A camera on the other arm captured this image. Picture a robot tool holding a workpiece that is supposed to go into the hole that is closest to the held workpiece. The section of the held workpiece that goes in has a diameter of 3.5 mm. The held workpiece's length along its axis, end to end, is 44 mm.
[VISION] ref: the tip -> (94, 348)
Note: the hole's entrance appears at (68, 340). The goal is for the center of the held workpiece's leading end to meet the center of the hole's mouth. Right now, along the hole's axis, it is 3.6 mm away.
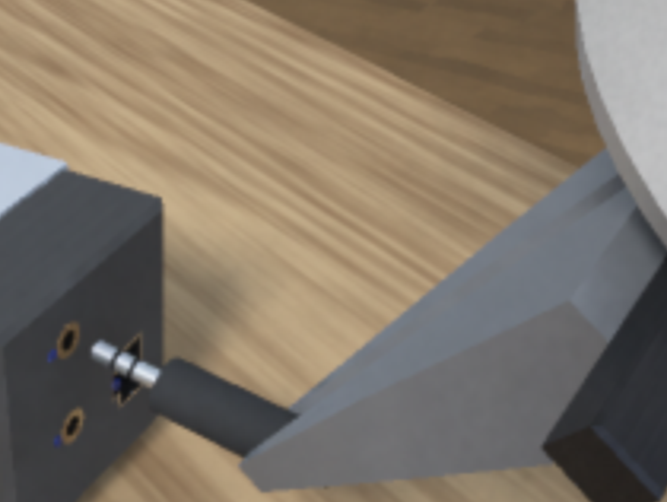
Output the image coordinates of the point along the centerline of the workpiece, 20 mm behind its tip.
(197, 400)
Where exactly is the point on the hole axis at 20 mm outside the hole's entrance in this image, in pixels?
(171, 380)
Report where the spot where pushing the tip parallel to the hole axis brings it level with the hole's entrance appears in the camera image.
(77, 342)
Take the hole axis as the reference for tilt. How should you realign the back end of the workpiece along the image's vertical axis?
Tilt it up
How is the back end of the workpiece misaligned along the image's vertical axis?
Tilted down
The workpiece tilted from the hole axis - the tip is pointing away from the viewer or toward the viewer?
Toward
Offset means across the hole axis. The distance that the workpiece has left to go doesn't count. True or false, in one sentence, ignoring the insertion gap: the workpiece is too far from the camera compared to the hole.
True, it is too far from the camera.
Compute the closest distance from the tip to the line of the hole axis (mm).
3
